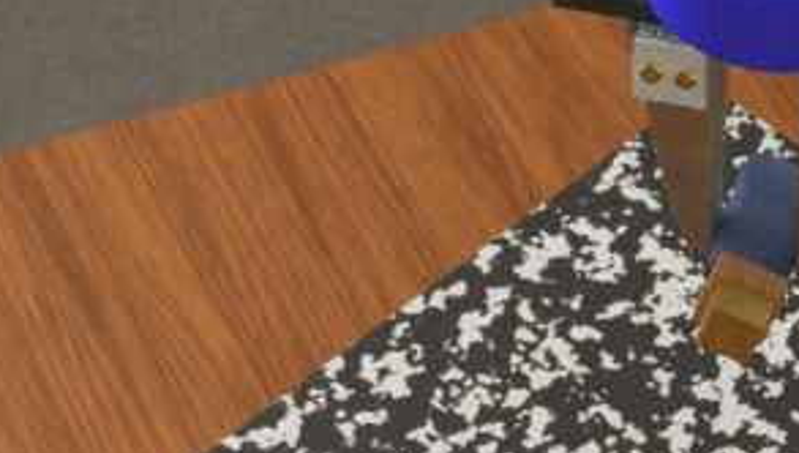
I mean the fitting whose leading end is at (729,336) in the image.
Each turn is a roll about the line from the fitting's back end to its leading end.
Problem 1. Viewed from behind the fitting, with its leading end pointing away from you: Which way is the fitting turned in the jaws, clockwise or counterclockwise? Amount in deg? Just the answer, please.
Counterclockwise, 18°
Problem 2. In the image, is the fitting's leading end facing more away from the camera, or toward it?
Toward
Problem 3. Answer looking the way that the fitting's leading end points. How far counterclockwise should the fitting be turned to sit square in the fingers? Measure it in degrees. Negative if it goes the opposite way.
-18
